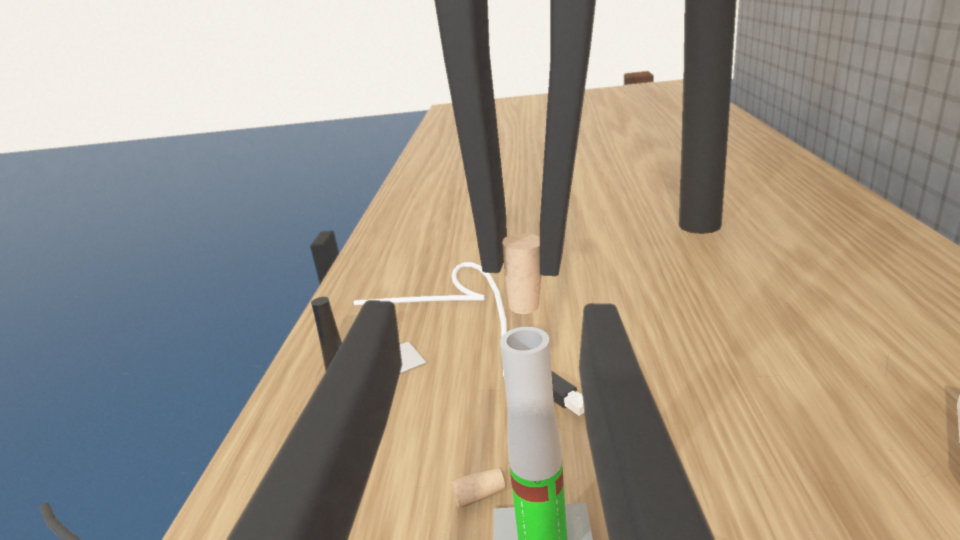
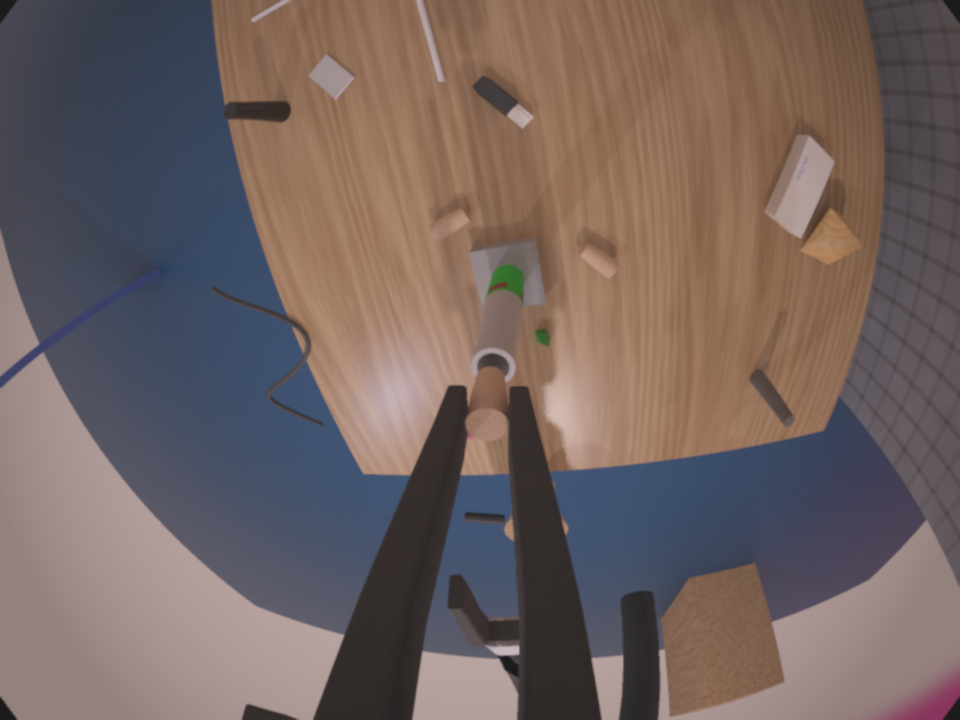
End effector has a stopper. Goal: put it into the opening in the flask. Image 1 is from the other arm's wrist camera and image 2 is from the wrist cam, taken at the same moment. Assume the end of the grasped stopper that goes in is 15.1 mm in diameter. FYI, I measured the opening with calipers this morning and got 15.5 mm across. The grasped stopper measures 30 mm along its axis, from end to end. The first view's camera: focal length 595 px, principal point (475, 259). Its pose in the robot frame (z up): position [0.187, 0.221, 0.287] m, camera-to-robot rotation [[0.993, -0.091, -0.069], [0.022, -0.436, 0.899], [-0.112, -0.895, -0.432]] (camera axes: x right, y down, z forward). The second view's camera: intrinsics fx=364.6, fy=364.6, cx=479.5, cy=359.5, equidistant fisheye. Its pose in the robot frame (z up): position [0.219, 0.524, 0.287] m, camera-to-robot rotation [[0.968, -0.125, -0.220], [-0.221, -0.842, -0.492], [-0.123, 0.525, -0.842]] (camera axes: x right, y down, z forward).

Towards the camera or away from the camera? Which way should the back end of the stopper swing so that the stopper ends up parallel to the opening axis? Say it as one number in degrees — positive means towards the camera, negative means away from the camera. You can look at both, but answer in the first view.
0

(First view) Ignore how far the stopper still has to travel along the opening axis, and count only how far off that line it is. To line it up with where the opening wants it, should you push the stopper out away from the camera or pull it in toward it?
Pull in

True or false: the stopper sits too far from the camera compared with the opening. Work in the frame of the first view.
True

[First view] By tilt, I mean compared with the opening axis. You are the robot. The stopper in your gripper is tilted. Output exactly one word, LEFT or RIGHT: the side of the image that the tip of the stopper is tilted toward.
LEFT

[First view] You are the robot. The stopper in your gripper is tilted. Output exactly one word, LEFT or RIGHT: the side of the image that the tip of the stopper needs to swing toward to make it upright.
RIGHT

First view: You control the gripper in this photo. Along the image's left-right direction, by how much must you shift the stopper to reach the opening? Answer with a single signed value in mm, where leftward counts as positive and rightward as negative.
+1.0 mm

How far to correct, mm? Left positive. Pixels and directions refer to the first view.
1.0 mm
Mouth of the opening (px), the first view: (524, 340)
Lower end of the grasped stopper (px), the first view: (523, 306)
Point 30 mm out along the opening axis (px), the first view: (518, 278)
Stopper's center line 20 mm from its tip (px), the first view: (522, 263)
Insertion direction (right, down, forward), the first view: [0.11, 0.90, 0.43]
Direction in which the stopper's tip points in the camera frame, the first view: [0.05, 0.90, 0.44]
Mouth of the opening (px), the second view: (493, 367)
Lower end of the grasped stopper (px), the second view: (490, 378)
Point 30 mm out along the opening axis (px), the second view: (486, 407)
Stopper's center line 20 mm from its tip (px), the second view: (488, 407)
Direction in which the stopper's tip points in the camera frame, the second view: [0.07, -0.52, 0.85]
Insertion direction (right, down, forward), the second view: [0.12, -0.52, 0.84]
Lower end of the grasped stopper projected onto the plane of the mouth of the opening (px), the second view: (493, 360)
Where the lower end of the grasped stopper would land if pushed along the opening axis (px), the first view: (526, 335)
